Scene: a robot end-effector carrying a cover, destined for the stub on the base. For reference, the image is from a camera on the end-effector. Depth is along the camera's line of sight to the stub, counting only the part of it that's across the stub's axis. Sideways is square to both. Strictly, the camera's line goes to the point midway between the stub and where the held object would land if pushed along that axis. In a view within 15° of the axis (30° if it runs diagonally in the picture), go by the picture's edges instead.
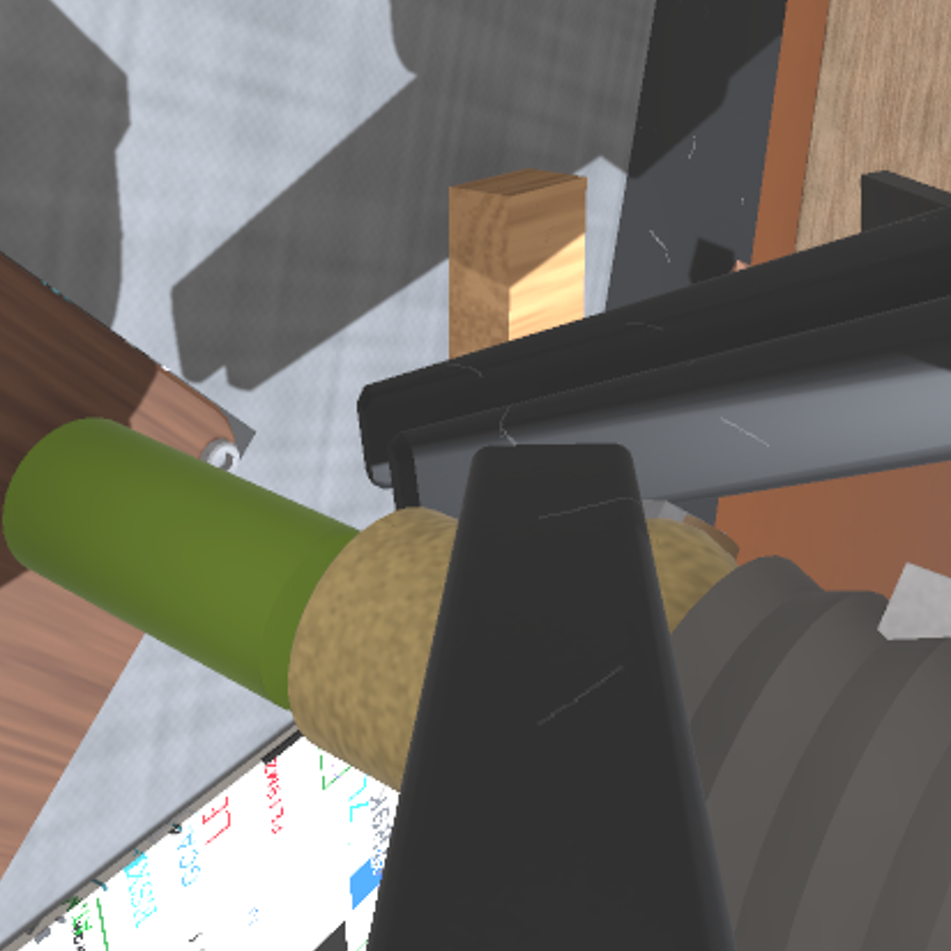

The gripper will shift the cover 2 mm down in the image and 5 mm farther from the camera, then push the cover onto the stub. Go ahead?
Yes. It's already straight, so go ahead.

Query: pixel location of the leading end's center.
x=381, y=628

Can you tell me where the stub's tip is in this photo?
x=346, y=629

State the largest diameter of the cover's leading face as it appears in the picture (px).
263 px

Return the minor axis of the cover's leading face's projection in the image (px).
148 px

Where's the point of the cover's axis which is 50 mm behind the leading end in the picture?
x=880, y=870

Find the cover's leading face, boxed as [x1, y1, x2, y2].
[286, 506, 464, 749]

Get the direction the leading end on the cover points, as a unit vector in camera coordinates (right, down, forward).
[-0.82, -0.25, 0.51]

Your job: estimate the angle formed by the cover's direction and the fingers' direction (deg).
53°

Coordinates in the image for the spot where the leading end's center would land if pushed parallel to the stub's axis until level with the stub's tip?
x=325, y=601

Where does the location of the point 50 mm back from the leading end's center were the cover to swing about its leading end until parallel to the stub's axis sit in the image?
x=880, y=870
